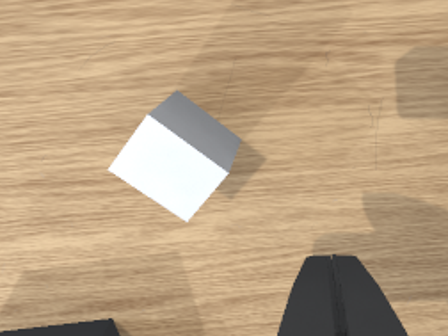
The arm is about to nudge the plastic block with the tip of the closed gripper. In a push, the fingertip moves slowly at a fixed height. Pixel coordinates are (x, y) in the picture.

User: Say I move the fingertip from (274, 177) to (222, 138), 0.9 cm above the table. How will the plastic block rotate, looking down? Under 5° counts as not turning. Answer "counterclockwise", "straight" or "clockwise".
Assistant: counterclockwise
